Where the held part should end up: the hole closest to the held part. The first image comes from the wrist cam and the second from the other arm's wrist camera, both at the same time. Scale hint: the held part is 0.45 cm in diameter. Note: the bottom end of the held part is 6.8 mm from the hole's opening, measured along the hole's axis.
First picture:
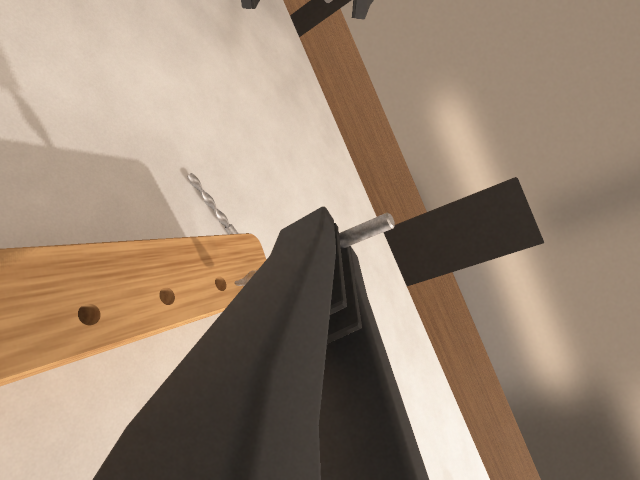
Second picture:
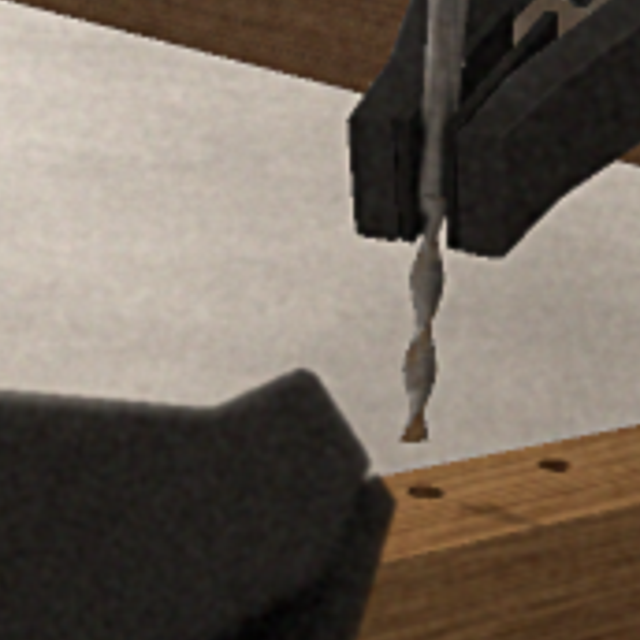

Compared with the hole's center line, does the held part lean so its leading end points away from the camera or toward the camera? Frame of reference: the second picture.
toward

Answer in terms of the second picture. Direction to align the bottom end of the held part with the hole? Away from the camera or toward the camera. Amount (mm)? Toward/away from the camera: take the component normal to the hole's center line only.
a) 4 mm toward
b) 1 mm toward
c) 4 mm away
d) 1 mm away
b

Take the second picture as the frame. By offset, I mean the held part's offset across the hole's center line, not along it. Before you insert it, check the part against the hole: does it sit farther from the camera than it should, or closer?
Farther

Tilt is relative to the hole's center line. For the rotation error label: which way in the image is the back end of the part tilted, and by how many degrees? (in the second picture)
Right, 3°

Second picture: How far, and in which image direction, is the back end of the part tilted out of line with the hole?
3° to the right

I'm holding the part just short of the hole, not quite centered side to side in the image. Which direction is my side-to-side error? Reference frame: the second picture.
Leftward.
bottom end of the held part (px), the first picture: (239, 283)
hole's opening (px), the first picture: (220, 283)
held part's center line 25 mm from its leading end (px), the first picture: (297, 259)
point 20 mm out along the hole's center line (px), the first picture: (266, 265)
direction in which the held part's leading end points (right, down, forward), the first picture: [-0.81, 0.35, 0.48]
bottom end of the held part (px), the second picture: (413, 439)
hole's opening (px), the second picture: (426, 492)
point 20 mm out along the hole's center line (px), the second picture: (432, 344)
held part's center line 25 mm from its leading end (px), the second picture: (429, 247)
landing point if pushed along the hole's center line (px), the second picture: (412, 488)
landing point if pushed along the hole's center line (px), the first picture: (224, 289)
